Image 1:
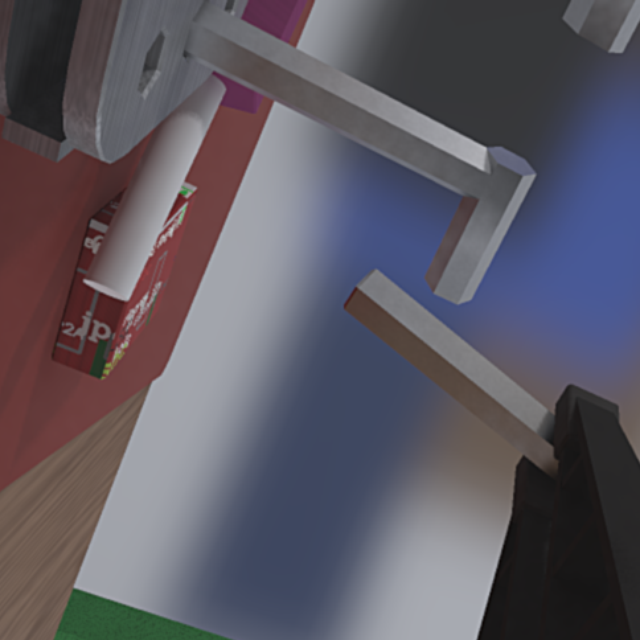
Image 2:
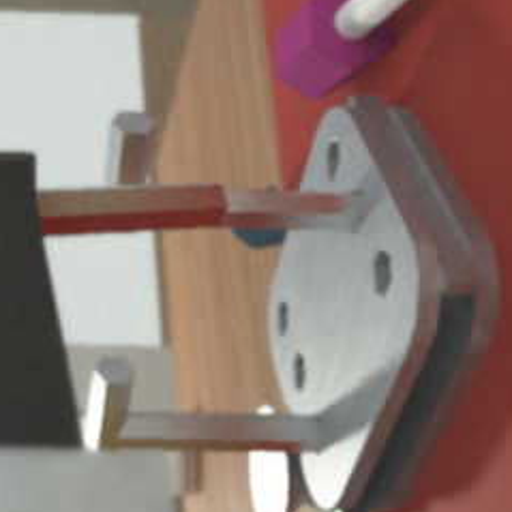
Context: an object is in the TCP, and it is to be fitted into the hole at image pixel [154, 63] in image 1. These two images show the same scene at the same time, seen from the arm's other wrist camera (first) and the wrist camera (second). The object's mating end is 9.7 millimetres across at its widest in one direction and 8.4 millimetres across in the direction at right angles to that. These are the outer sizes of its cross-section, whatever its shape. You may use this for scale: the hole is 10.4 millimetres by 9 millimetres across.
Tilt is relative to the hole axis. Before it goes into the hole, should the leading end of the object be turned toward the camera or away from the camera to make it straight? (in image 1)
toward
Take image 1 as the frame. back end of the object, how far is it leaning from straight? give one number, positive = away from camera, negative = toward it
-12°
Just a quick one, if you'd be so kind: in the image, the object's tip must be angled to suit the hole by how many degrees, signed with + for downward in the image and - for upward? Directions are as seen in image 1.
+15°
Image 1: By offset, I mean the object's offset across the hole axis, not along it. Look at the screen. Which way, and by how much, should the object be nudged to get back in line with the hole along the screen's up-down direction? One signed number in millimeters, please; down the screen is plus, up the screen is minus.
-17.5 mm
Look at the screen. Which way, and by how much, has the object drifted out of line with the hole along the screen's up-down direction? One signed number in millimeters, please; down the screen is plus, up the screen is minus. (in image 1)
+17.5 mm
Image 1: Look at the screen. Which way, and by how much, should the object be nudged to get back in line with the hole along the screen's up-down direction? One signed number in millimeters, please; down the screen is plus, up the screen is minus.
-17.5 mm
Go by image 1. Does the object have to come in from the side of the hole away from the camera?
Yes
